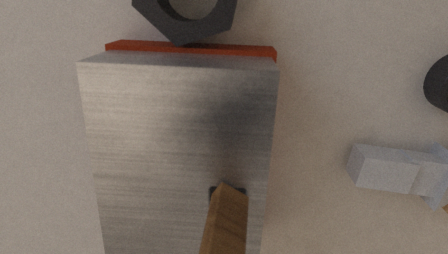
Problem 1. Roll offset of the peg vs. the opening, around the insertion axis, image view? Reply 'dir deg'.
cw 30

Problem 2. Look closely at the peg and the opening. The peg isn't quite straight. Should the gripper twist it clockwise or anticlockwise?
anticlockwise

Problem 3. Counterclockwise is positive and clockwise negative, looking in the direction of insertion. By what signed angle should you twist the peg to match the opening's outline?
+30°

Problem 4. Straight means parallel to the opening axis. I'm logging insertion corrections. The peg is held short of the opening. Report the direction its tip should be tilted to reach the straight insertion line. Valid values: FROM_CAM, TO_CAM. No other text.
FROM_CAM

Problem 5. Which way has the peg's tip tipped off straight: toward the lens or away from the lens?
Toward the lens, by 7°.

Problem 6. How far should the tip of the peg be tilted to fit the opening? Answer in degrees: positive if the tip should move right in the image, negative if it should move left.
-4°

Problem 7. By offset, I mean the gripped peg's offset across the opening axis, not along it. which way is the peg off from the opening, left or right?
right

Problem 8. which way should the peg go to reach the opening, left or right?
left

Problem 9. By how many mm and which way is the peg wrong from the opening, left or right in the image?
1.0 mm right

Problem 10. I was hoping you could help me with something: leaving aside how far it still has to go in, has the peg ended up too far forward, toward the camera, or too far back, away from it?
forward
